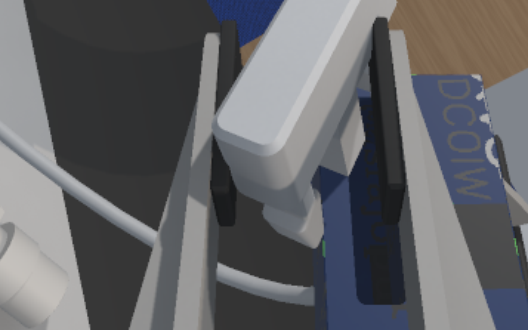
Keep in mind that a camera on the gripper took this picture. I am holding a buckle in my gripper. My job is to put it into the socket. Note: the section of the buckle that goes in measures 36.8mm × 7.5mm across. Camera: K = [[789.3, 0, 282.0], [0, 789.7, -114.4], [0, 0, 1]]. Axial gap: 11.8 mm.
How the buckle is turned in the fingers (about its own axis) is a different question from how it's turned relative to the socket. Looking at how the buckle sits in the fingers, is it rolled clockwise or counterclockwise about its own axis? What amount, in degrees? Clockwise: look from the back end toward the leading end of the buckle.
clockwise, 27 deg

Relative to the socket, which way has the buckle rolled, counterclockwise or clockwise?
clockwise

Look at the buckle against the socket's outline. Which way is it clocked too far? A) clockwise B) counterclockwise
A

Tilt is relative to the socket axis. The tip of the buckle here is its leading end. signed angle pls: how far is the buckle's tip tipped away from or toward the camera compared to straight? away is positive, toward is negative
-2°

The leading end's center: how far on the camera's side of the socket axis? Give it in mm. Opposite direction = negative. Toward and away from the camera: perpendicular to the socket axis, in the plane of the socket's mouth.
-0.6

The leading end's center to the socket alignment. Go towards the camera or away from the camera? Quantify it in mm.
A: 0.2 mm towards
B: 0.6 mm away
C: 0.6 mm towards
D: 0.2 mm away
C

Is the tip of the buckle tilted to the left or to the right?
The tip is tilted to the right.

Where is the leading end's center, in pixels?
(337, 151)

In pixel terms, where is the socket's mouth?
(372, 191)

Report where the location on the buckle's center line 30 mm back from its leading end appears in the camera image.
(314, 50)

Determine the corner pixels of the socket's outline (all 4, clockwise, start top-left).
(342, 97), (385, 96), (408, 304), (357, 305)

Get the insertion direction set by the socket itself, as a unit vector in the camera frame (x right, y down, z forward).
[0.00, 0.69, 0.73]

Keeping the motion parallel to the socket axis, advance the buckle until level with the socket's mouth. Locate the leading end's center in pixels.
(334, 179)
